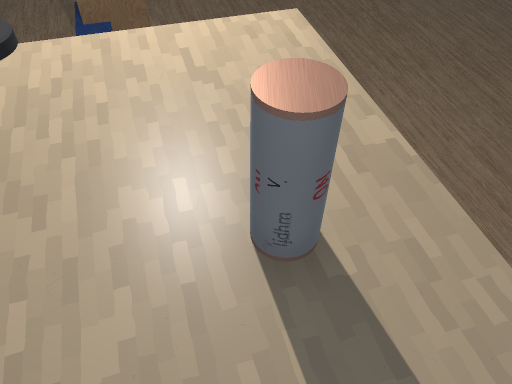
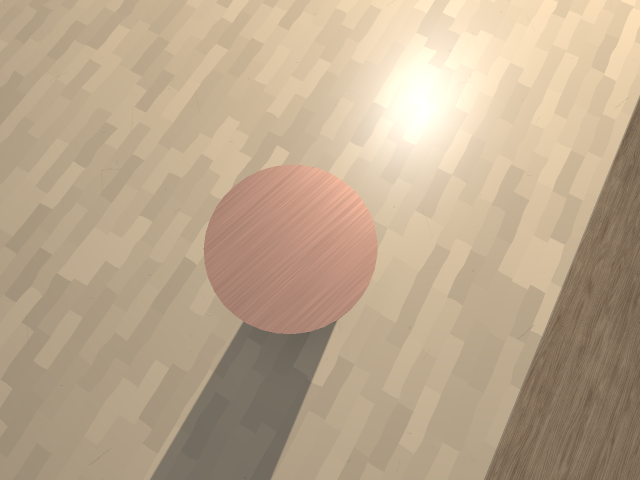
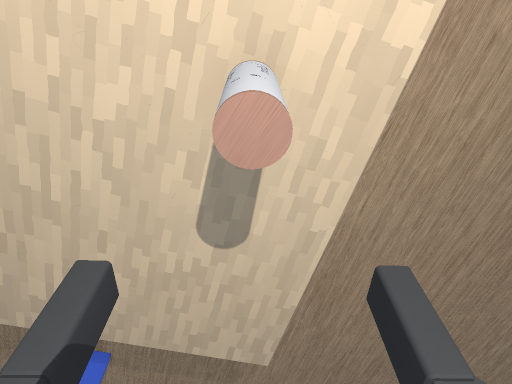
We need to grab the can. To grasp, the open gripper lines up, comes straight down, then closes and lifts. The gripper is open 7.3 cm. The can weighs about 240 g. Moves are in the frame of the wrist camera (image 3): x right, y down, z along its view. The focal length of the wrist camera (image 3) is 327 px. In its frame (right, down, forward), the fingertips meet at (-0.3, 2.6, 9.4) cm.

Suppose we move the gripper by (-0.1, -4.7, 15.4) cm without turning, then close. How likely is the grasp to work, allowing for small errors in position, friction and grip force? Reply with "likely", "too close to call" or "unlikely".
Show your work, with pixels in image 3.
Open fingertips: (202, 162) and (298, 165)
Their height above the table: 11.4 cm
Way in: clear.
The fingers overlap it by 2.0 cm from their tips.
They only catch its edge, so the first finger pushes it aside.
Answer: unlikely

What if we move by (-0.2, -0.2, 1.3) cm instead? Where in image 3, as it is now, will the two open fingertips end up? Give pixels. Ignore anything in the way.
(126, 263) and (350, 267)
